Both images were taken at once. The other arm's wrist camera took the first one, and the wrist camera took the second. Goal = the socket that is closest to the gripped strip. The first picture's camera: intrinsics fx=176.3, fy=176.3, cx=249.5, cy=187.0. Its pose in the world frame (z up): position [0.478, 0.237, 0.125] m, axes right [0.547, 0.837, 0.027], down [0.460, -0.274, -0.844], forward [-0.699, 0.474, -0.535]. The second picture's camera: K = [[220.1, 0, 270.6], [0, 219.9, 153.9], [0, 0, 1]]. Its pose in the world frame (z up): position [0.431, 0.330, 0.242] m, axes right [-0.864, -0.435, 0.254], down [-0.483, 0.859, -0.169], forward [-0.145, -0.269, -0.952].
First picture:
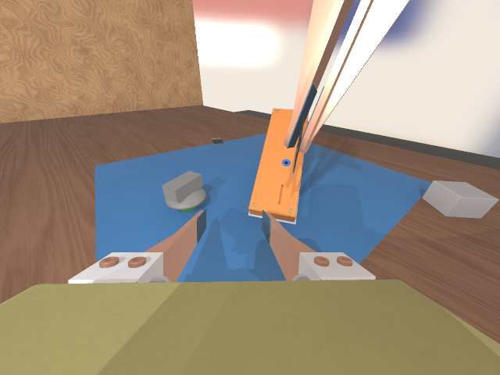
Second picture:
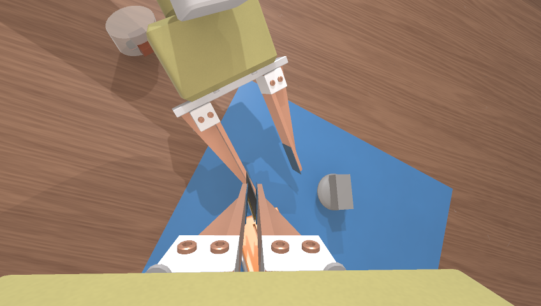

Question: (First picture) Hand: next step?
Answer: Swing the gripped strip's tail end 2 degrees nearer to the camera, pivoting on its leading end. Shift the gripped strip 0.70 cm to the left and 0.08 cm further from the camera. Then guide it straight in.
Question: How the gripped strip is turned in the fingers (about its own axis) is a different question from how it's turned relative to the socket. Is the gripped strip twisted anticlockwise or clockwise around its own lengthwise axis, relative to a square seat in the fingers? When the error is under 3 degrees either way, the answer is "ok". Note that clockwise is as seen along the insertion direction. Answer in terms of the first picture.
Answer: Anticlockwise
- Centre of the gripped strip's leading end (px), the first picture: (294, 163)
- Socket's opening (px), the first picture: (280, 194)
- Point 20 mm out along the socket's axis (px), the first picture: (282, 184)
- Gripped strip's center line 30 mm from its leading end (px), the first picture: (301, 131)
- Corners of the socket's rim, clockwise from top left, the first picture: (281, 184), (283, 184), (280, 204), (278, 204)
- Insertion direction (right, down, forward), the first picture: [0.11, 0.45, 0.89]
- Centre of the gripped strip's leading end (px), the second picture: (250, 208)
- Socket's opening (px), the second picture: (257, 234)
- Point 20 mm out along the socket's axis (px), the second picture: (258, 226)
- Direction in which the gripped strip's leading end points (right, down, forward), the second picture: [-0.09, 0.62, 0.78]
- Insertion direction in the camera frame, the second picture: [-0.08, 0.65, 0.76]
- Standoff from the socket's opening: 5.62 cm
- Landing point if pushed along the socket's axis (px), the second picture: (250, 236)
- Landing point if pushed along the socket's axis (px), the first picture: (287, 196)
